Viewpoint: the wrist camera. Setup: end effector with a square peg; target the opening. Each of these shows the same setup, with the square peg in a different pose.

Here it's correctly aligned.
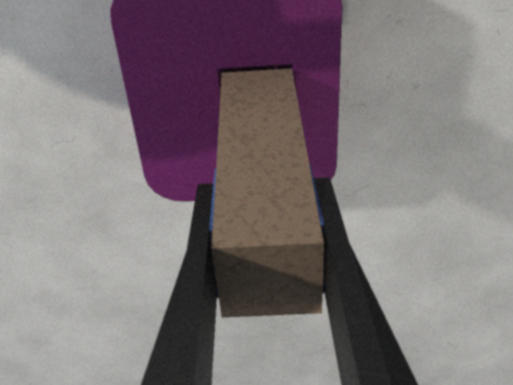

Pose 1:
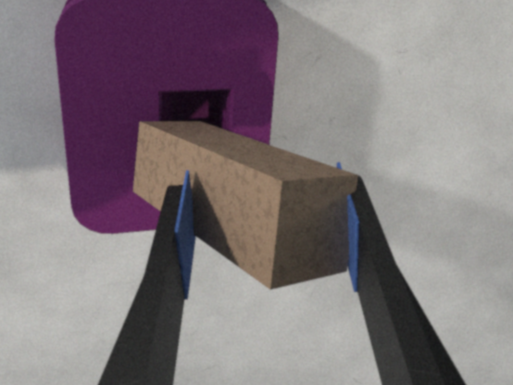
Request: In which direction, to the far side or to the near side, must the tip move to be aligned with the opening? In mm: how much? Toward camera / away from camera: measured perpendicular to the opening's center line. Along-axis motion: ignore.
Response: Near side, 5.0 mm
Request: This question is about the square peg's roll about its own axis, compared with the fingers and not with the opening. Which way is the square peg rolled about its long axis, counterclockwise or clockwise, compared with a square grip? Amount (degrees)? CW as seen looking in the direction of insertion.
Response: Clockwise, 11.7°
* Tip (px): (168,155)
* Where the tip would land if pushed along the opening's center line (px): (166,141)
